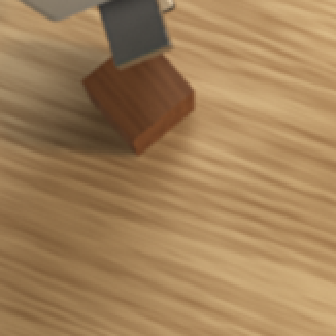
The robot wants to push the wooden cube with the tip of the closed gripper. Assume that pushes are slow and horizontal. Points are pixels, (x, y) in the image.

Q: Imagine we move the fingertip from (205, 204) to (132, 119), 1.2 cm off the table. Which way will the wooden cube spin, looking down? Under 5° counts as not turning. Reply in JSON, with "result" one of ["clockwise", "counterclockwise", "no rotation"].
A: {"result": "clockwise"}
